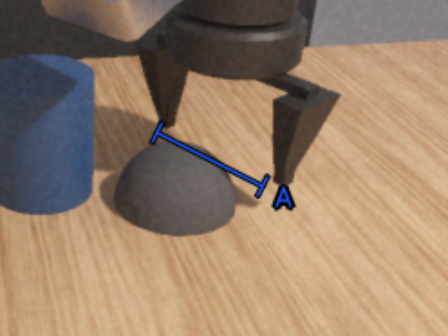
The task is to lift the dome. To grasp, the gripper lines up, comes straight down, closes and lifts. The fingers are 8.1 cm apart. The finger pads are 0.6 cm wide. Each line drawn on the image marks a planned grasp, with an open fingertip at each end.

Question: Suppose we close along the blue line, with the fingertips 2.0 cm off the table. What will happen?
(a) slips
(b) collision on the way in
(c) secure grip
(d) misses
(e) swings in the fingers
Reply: a
